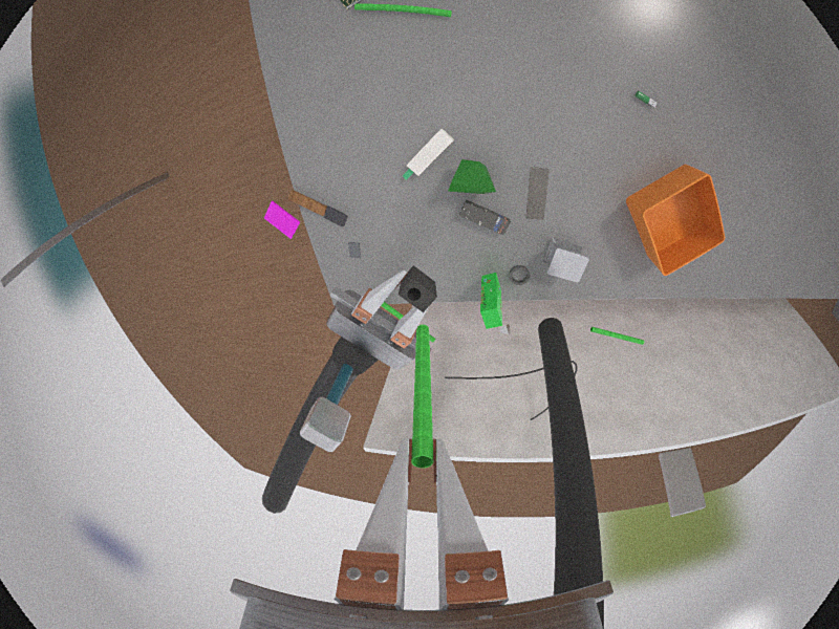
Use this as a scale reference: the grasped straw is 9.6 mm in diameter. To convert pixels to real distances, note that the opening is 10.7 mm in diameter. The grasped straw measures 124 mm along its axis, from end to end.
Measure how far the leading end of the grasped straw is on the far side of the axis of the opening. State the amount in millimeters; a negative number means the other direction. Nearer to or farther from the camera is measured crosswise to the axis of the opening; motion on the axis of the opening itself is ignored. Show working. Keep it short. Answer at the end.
Tip at (422, 329), opening at (414, 294)
Gap along the axis ≈ 14.5 mm
Pushed straight in, it lands at (422, 321)
Its miss has a component of 26.7 px away from the camera
Scale that way ≈ 1.16 px/mm
Offset = 26.7 / 1.16 = 23.0 mm
Final answer: 23.0
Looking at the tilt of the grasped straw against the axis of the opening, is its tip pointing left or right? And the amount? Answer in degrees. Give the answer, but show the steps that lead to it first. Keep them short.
Tip at (422, 329)
50 mm back along its center line: (422, 367)
If it were straight, that would be at (422, 367)
The difference has a component of 0.0 px left
At about 1.6 px/mm, that's 0.0 / 1.6 = 0.0 mm
Its rear end leans asin(0.0 / 50) = 0° that way
Final answer: 0 deg
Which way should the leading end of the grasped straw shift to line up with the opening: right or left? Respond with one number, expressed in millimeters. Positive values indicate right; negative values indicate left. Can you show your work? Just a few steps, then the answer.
Tip at (422, 329), opening at (414, 294)
Gap along the axis ≈ 14.5 mm
Pushed straight in, it lands at (422, 321)
Its miss has a component of 9.5 px right
Scale that way ≈ 1.26 px/mm
Offset = 9.5 / 1.26 = 7.5 mm
Final answer: -7.5
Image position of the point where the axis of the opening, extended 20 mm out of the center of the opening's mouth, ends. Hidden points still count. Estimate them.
(413, 304)
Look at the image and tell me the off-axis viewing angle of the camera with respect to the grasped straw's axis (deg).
28
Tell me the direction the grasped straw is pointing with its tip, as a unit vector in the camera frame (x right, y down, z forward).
[0.01, -0.42, 0.91]
